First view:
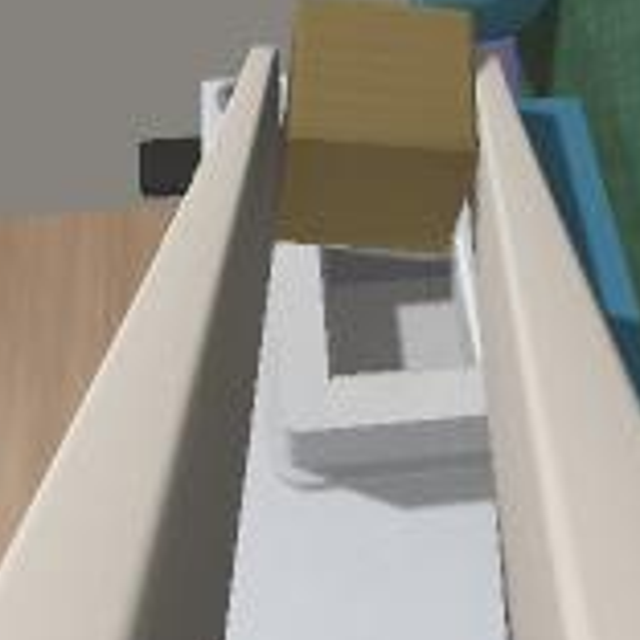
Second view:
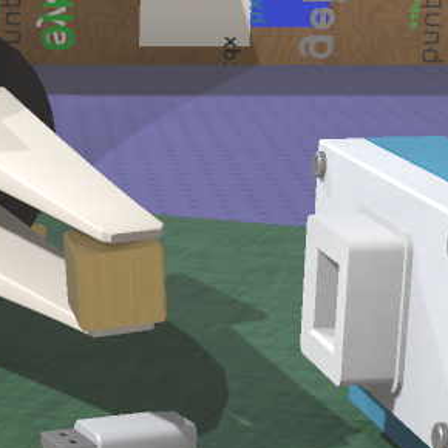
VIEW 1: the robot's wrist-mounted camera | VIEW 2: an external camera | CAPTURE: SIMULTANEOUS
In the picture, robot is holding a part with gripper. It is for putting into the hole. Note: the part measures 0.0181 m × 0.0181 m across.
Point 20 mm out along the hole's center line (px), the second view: (239, 301)
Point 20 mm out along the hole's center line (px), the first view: (407, 225)
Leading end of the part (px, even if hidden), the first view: (361, 179)
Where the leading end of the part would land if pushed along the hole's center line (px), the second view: (319, 265)
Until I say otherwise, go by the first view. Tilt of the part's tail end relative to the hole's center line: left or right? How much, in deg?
5° right
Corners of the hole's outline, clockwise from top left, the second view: (314, 250), (337, 267), (332, 349), (309, 328)
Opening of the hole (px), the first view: (398, 301)
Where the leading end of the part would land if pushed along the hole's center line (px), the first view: (352, 338)
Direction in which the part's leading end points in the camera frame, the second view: [0.99, -0.14, 0.10]
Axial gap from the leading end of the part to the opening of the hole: 3.8 cm
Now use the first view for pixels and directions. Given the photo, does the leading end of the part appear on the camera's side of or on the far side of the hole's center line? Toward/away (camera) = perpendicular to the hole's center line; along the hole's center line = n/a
Camera's side
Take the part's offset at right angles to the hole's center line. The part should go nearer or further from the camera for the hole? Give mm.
Further, 6 mm.
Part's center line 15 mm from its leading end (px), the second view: (93, 278)
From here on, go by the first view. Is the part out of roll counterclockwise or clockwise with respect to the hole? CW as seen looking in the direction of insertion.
Clockwise
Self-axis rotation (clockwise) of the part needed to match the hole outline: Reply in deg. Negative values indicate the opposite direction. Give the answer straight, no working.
-6
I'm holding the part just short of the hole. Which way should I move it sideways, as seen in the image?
Right.
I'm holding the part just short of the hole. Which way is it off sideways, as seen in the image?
Left.
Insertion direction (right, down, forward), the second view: [0.99, -0.05, 0.13]
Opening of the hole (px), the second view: (323, 299)
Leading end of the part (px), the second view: (157, 270)
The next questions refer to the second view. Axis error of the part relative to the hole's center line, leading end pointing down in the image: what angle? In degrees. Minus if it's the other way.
-5
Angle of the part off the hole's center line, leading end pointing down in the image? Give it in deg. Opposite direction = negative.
-5
